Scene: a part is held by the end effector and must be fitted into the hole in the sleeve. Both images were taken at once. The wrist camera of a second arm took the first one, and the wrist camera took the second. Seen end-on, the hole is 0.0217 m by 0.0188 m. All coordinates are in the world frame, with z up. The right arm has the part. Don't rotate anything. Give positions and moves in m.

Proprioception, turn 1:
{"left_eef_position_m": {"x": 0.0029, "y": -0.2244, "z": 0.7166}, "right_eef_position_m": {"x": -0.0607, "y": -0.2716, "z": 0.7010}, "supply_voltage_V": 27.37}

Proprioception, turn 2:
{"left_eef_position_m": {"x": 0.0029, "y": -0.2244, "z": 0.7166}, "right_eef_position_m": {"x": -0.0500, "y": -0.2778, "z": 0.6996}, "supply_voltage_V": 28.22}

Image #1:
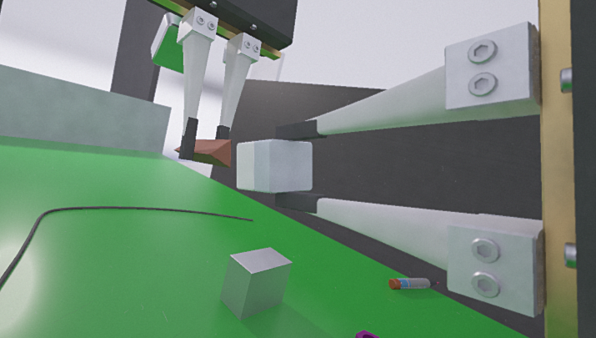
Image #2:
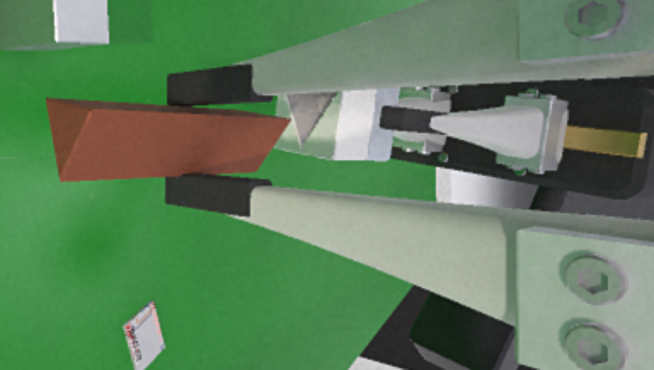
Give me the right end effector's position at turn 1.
{"x": -0.0607, "y": -0.2716, "z": 0.7010}
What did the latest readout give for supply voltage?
28.22 V
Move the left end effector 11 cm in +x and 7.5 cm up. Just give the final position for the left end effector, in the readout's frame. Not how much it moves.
{"x": 0.1129, "y": -0.2244, "z": 0.7916}
